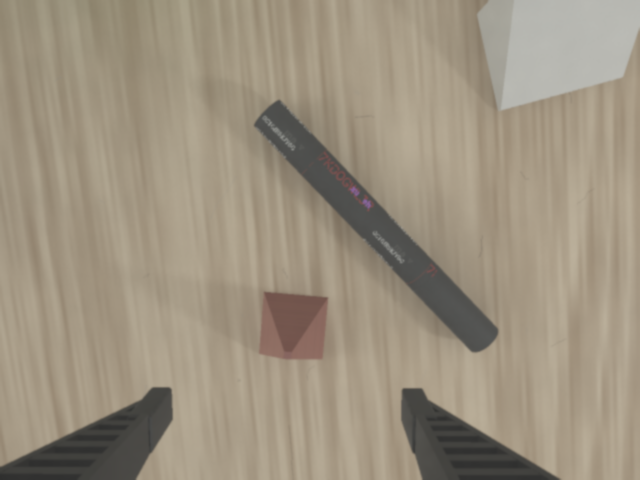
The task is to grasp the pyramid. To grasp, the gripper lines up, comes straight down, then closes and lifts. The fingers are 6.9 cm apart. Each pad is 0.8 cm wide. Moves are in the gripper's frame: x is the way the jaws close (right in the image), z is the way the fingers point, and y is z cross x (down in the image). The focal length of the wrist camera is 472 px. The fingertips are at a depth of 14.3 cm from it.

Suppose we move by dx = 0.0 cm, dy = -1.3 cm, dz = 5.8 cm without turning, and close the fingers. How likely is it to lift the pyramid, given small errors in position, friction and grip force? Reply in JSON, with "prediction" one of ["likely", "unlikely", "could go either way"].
{"prediction": "could go either way"}

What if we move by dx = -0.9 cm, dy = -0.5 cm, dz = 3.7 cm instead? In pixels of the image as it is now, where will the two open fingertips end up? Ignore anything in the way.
(178, 347) and (360, 347)

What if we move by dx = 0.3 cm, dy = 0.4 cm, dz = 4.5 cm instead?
(214, 360) and (387, 361)

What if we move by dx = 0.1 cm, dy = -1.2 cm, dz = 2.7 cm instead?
(198, 337) and (392, 338)

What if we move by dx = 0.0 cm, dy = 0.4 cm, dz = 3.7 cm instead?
(203, 370) and (384, 370)

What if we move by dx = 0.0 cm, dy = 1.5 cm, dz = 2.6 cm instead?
(196, 410) and (387, 411)

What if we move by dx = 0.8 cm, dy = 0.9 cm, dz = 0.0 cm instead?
(199, 430) and (425, 431)

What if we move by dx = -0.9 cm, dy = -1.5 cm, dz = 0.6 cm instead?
(150, 348) and (371, 349)
